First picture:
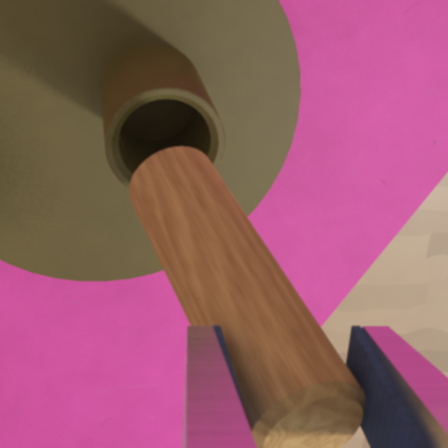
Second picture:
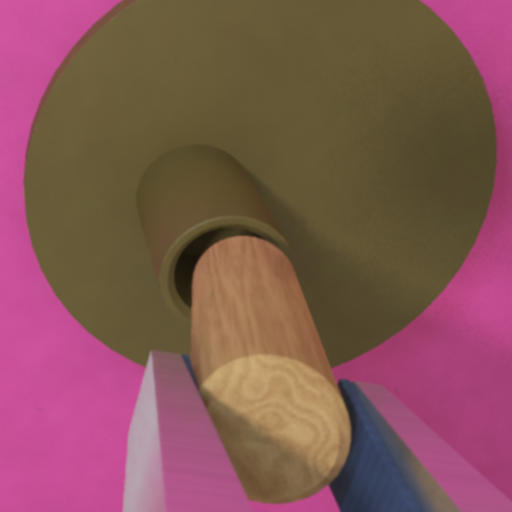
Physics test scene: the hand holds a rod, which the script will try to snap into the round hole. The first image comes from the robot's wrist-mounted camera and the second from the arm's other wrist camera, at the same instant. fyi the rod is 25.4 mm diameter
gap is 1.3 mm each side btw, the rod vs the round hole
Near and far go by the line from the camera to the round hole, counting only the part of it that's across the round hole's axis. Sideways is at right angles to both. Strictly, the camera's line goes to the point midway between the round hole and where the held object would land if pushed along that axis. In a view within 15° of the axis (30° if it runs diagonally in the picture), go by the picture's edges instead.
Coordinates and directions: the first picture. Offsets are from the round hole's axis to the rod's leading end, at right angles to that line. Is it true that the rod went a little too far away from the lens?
Yes
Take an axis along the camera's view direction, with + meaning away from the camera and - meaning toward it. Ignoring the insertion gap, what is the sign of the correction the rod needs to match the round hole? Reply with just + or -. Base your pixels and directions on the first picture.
-
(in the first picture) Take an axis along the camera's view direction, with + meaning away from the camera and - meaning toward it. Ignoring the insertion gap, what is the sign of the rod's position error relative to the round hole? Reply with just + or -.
+
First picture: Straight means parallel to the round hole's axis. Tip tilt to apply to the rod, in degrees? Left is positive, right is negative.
-10°
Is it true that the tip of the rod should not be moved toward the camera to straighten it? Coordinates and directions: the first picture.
Yes
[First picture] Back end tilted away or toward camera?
away
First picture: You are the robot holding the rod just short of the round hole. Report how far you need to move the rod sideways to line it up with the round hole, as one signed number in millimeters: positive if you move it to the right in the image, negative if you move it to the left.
+1 mm
